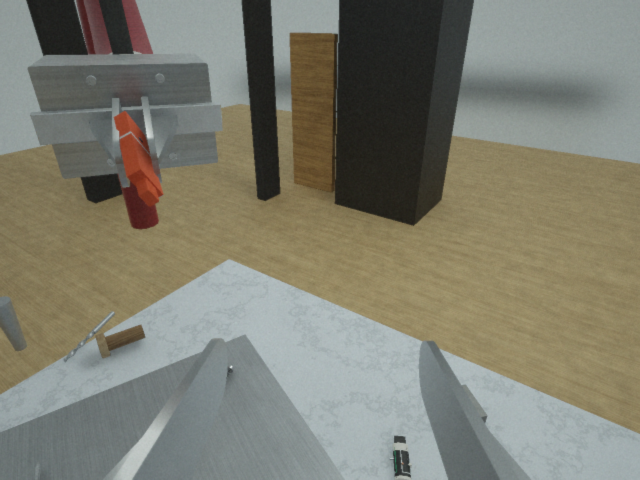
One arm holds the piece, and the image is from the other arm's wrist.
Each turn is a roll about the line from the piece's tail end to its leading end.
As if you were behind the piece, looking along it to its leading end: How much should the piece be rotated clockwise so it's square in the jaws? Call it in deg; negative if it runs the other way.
-25
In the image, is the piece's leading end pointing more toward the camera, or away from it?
toward
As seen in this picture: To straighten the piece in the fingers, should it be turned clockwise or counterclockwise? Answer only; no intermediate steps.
clockwise
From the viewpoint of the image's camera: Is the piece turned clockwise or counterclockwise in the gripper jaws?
counterclockwise
